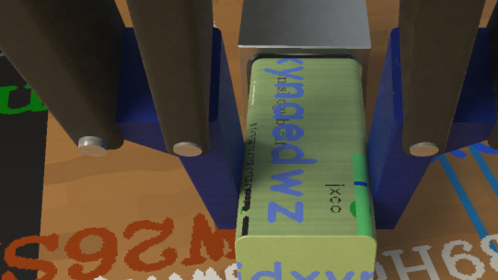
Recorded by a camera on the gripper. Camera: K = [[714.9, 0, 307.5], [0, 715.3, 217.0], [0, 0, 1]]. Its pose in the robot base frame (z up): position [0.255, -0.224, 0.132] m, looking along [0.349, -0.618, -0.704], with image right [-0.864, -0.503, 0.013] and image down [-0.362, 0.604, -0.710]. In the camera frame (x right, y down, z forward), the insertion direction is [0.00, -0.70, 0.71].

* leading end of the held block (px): (305, 89)
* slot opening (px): (304, 89)
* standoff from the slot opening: 8.4 mm
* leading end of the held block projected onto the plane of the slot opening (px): (305, 71)
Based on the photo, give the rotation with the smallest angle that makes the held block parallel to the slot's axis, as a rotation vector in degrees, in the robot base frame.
[0, 0, 0]
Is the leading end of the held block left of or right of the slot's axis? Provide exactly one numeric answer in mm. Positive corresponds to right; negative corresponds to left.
0.5
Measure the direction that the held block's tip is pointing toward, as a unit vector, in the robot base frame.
[0.50, -0.86, 0.00]
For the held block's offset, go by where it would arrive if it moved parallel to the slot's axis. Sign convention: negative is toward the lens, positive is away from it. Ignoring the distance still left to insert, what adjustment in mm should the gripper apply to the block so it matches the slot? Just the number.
5.6
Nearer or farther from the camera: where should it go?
farther
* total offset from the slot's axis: 5.7 mm
